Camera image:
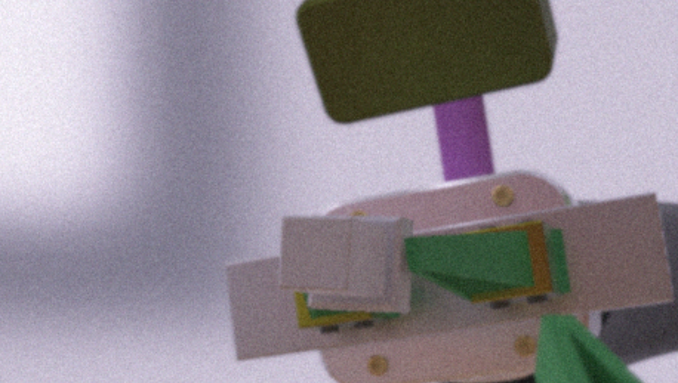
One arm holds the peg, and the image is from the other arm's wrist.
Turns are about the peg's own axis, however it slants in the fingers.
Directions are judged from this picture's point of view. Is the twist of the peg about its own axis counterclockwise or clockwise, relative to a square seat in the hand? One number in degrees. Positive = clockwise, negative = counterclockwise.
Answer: 10
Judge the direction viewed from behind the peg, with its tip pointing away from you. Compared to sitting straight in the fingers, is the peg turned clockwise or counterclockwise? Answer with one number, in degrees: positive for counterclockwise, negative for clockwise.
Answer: 10
